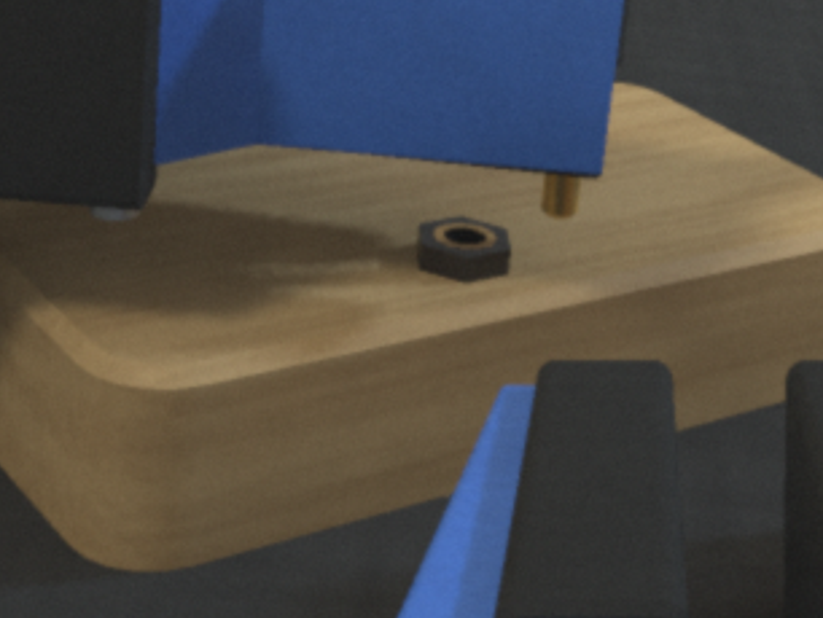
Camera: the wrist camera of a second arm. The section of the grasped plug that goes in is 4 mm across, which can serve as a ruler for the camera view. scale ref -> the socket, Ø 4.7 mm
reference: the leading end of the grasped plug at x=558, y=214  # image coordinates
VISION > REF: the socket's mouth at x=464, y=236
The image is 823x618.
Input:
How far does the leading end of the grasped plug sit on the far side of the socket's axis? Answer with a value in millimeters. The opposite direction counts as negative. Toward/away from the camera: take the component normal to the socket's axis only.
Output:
+1

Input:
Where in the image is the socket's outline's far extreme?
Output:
x=466, y=227

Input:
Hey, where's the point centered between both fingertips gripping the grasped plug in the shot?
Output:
x=615, y=22

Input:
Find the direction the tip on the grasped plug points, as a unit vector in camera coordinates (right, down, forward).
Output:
[-0.12, 0.93, 0.33]

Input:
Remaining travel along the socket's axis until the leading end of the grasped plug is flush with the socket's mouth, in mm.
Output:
3 mm

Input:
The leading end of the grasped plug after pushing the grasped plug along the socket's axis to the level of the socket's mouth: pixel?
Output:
x=554, y=243
